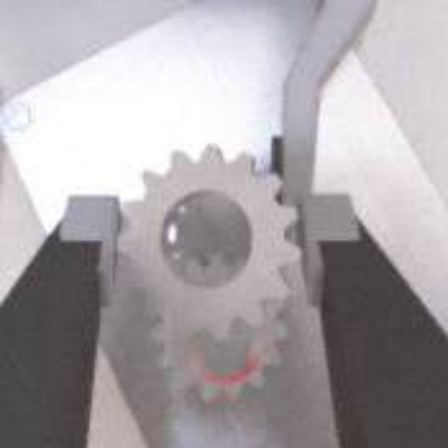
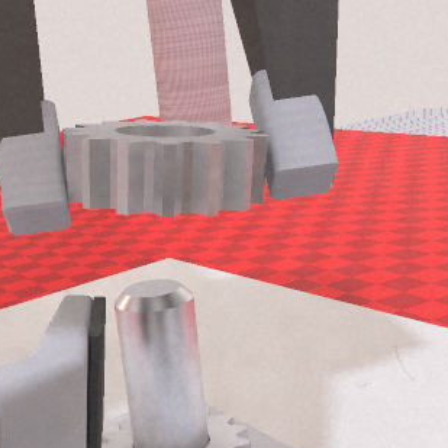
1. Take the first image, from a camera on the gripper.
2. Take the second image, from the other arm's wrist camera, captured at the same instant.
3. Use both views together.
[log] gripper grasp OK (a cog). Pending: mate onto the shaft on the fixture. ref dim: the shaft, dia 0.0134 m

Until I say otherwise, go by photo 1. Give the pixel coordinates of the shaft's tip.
(223,343)

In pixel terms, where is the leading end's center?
(213,238)

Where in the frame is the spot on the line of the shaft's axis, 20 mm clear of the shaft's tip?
(228,361)

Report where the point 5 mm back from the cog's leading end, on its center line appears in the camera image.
(209,238)

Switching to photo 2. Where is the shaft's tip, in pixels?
(152,287)

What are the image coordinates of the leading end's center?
(163,195)

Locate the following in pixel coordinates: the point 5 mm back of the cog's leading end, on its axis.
(163,159)

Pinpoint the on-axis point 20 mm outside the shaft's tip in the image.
(137,168)

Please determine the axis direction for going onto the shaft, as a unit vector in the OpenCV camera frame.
[0.13, 0.94, 0.33]

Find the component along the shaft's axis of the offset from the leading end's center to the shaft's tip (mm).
19 mm

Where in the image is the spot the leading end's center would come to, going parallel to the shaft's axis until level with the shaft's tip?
(177,319)

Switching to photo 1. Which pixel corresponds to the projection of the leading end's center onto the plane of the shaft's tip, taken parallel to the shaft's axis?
(210,236)

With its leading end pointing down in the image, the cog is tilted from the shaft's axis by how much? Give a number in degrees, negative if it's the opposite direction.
0.5

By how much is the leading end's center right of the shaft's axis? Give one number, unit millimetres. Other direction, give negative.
-2

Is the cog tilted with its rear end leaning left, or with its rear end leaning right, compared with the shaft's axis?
left

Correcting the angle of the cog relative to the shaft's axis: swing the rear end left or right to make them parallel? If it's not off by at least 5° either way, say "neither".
right

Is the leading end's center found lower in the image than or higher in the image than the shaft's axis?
higher

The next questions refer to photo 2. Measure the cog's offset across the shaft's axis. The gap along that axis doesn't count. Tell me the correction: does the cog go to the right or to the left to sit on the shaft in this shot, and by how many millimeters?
To the left, 3 millimeters

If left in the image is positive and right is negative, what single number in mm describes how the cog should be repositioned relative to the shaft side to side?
+3 mm
